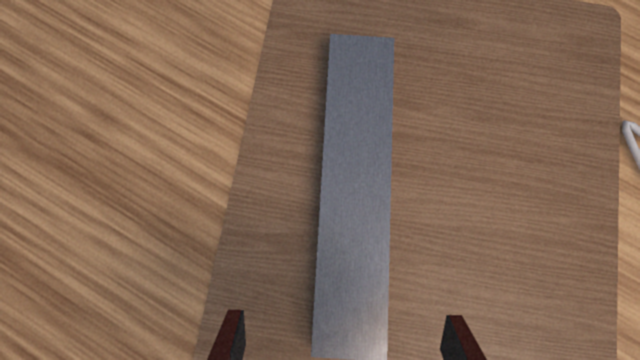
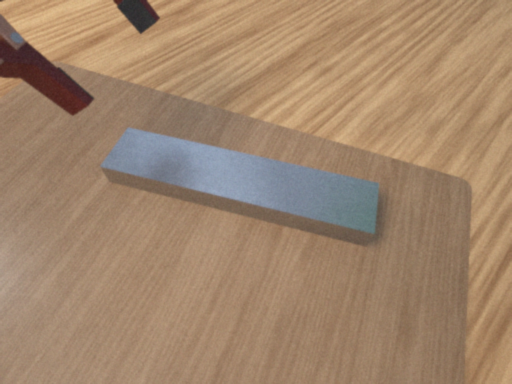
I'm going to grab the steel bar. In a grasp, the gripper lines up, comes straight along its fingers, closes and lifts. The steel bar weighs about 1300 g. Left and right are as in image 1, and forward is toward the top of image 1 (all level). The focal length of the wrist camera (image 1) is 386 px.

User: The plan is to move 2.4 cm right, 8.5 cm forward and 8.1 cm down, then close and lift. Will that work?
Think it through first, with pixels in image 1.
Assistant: Open fingertips: (310, 164) and (430, 167)
Their height above the table: 1.0 cm
Way in: clear.
The fingers overlap it by 1.8 cm from their tips.
Width at the pads: 4.2 cm
Once gripped, the pads press on it head-on.
Weight: about 1300 g
Center of mass: (354, 186)
The pads can hold that.
Answer: Yes
